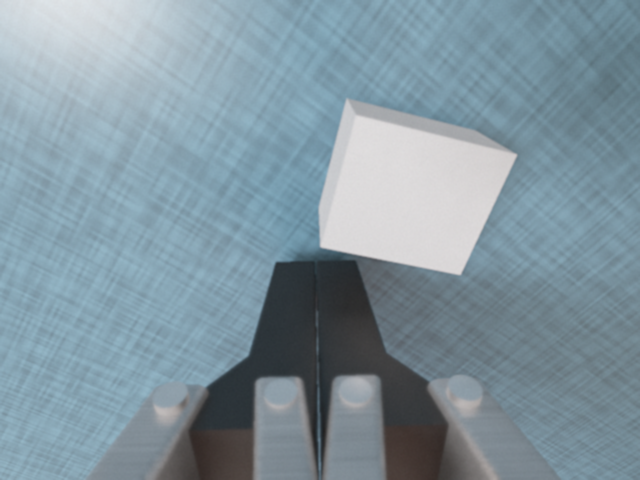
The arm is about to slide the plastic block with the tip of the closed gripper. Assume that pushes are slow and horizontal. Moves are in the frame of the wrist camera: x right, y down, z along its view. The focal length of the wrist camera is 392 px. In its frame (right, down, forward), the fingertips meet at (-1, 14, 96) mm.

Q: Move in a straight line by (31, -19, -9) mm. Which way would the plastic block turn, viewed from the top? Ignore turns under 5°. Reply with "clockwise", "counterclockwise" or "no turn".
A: counterclockwise
